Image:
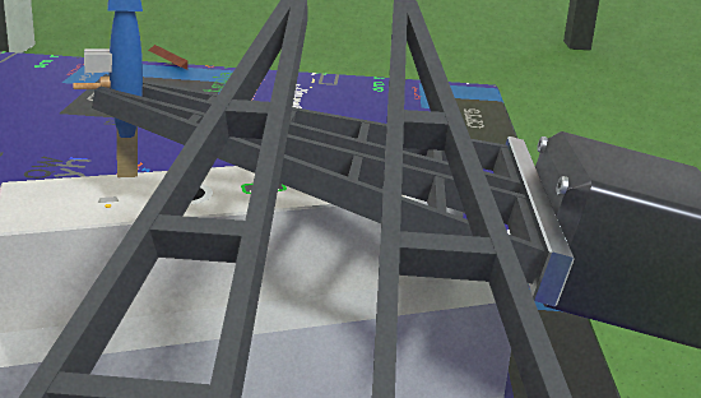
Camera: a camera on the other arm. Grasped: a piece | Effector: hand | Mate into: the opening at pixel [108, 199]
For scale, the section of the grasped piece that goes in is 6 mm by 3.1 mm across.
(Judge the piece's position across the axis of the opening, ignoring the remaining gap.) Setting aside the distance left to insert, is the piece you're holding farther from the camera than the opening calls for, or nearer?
Nearer

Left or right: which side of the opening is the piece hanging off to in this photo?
right

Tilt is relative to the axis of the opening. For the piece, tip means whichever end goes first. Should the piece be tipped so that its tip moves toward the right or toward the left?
Its tip should move toward the right.
